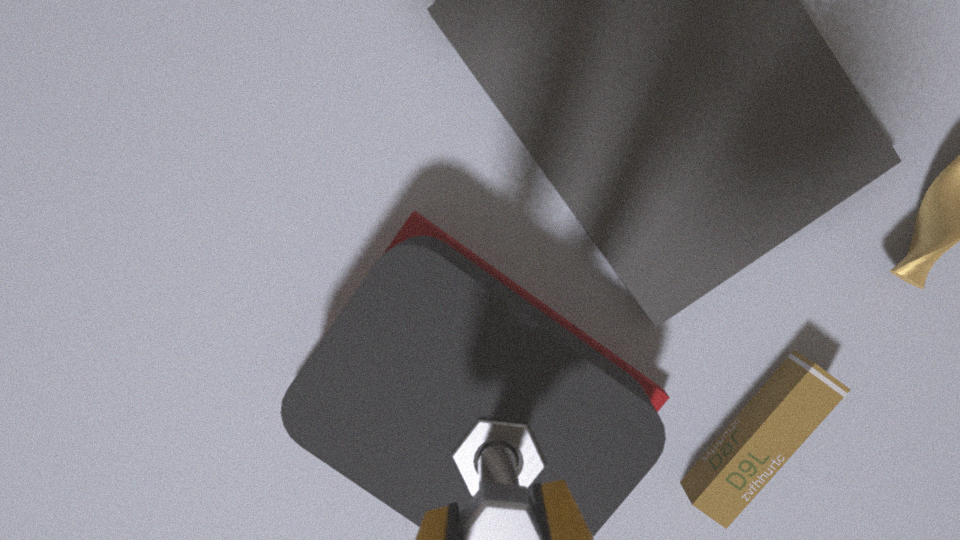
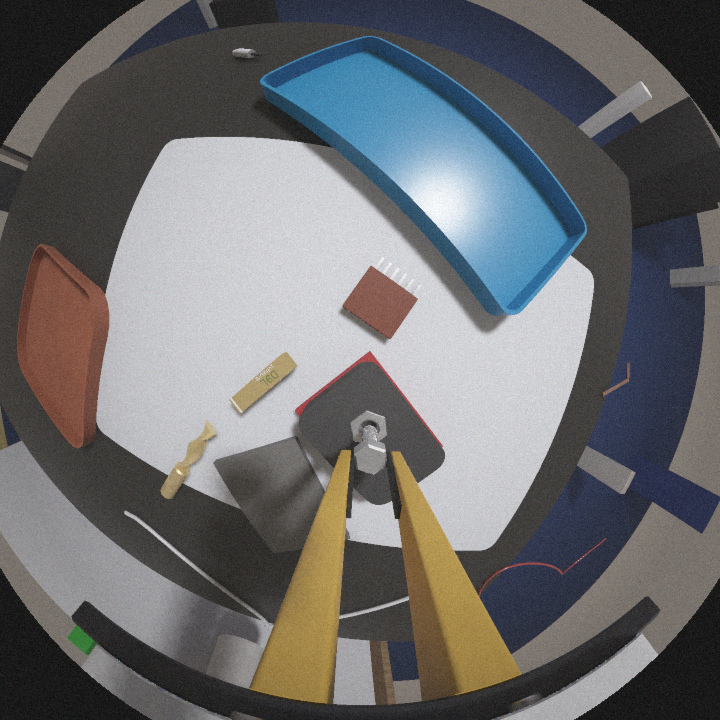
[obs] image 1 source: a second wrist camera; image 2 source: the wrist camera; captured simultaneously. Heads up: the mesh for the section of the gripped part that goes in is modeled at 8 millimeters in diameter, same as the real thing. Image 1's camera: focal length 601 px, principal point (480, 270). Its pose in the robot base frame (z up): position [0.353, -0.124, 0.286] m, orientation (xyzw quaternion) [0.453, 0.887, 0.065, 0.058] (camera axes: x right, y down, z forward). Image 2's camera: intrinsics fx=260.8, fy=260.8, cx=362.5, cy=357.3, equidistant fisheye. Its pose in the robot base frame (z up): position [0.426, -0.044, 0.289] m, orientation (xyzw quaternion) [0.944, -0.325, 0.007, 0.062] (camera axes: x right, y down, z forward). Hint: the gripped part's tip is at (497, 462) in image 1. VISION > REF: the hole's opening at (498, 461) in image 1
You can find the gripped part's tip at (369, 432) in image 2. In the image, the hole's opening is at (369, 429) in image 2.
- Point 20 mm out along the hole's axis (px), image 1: (496, 516)
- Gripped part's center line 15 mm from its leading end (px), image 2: (370, 446)
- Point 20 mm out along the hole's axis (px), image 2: (372, 447)
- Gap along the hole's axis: 1.7 mm
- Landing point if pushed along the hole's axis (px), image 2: (369, 431)
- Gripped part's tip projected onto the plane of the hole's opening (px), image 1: (497, 458)

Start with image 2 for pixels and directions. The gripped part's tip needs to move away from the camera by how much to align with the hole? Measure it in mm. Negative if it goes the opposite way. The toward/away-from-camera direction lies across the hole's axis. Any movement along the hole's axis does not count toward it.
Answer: -0.8

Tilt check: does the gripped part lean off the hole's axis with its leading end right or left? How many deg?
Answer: 3.2° right
